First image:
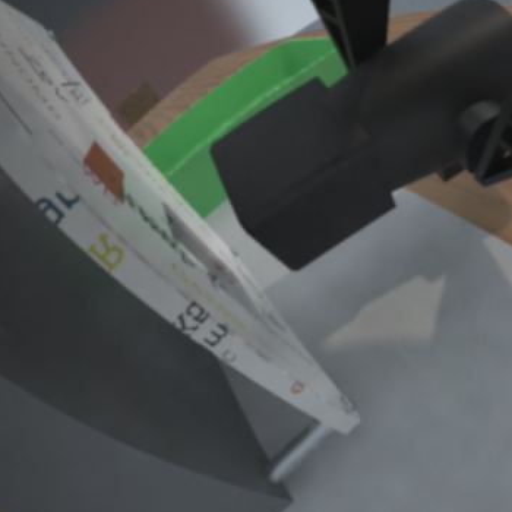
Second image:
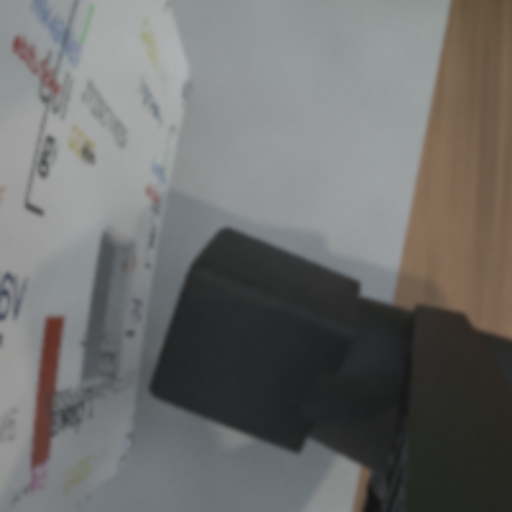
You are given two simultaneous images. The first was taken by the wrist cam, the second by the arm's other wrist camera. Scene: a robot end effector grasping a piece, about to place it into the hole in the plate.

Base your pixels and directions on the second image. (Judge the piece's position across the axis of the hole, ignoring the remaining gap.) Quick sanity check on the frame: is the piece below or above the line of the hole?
Above

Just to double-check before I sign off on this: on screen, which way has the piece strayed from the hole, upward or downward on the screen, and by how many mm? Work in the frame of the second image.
Upward, 3.0 mm

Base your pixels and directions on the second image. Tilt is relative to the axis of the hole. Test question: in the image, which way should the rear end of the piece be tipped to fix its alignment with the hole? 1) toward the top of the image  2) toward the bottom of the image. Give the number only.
1
